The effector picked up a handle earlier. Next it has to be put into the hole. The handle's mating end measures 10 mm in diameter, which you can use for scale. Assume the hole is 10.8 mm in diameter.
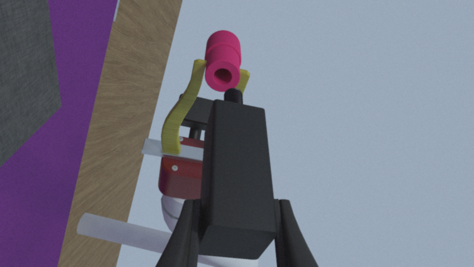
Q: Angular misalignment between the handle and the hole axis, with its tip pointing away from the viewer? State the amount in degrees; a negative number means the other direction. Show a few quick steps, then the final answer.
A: Tip at (233, 94)
50 mm back along its center line: (234, 172)
If it were straight, that would be at (234, 161)
The difference has a component of 11.2 px away from the viewer
At about 1.78 px/mm, that's 11.2 / 1.78 = 6.3 mm
Its back end leans asin(6.3 / 50) = 7° that way, so its tip points toward the viewer
Answer: -7

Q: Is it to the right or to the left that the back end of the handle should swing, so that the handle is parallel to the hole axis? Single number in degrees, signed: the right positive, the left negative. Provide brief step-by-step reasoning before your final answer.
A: Tip at (233, 94)
50 mm back along its center line: (234, 172)
If it were straight, that would be at (234, 161)
The difference has a component of 0.3 px to the left
At about 2.49 px/mm, that's 0.3 / 2.49 = 0.1 mm
Its back end leans asin(0.1 / 50) = 0° that way
Answer: 0

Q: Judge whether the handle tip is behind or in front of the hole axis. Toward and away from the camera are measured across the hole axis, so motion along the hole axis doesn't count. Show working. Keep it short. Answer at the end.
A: Tip at (233, 94), hole at (222, 76)
Gap along the axis ≈ 25.8 mm
Pushed straight in, it lands at (232, 71)
Its miss has a component of 5.1 px toward the viewer
Scale that way ≈ 1.53 px/mm
Offset = 5.1 / 1.53 = 3.3 mm
Answer: in front

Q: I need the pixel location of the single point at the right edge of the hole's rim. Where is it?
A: (231, 76)

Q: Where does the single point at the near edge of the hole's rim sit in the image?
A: (222, 68)

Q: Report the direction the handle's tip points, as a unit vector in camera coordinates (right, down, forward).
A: [-0.02, -0.72, 0.70]
